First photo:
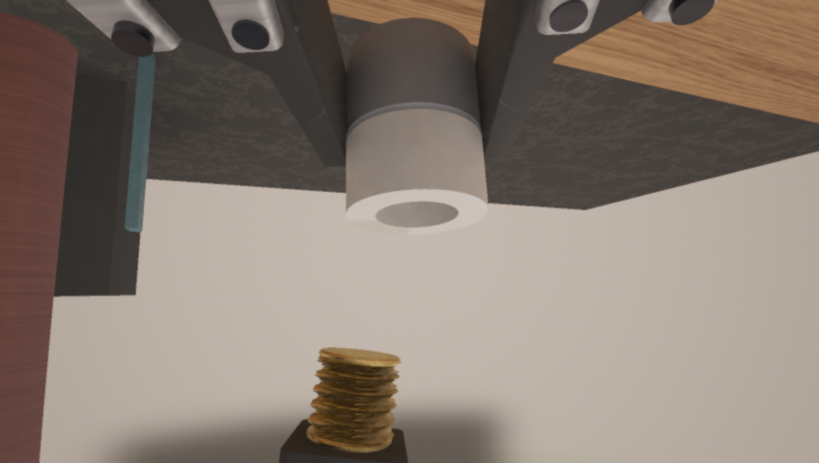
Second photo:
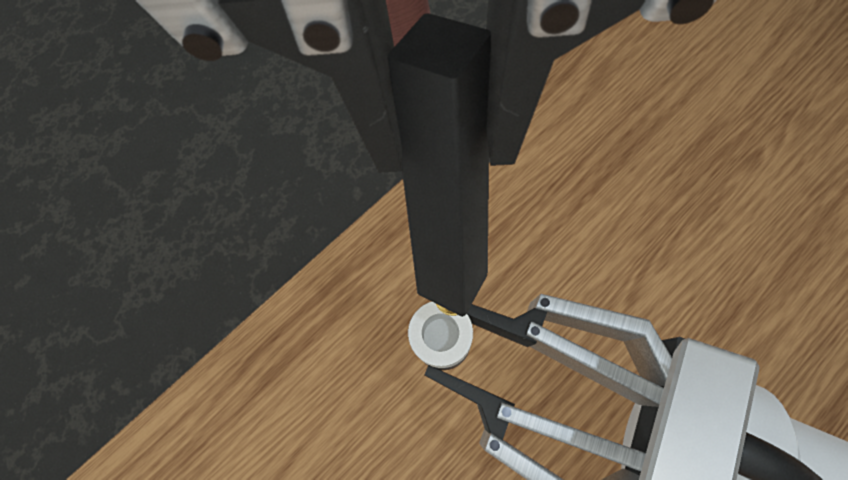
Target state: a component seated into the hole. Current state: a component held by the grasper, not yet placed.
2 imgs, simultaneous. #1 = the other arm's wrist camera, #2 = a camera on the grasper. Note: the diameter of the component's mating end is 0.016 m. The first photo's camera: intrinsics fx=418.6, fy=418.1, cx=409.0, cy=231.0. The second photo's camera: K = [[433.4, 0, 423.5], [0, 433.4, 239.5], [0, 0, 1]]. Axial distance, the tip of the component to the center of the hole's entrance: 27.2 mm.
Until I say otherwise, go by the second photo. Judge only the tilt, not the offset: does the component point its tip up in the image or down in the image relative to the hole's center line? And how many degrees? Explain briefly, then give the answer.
Tip at (453, 298)
50 mm back along its center line: (449, 236)
If it were straight, that would be at (451, 262)
The difference has a component of 26.6 px up in the image
At about 3.13 px/mm, that's 26.6 / 3.13 = 8.5 mm
Its back end leans asin(8.5 / 50) = 10° that way, so its tip points down in the image
So: Down, 10°
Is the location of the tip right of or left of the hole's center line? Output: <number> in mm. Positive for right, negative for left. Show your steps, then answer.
Tip at (453, 298), hole at (440, 332)
Gap along the axis ≈ 27.2 mm
Pushed straight in, it lands at (453, 310)
Its miss has a component of 13.8 px right
Scale that way ≈ 2.17 px/mm
Offset = 13.8 / 2.17 = 6.4 mm
So: 6.4
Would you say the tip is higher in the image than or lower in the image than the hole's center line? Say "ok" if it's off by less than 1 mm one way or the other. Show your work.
Tip at (453, 298), hole at (440, 332)
Gap along the axis ≈ 27.2 mm
Pushed straight in, it lands at (453, 310)
Its miss has a component of 21.5 px up in the image
Scale that way ≈ 2.17 px/mm
Offset = 21.5 / 2.17 = 9.9 mm
So: Higher
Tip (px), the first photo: (360, 352)
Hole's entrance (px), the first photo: (417, 215)
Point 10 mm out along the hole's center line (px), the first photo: (419, 262)
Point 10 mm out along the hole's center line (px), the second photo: (439, 329)
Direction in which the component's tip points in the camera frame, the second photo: [0.08, 0.50, 0.87]
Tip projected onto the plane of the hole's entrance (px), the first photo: (360, 215)
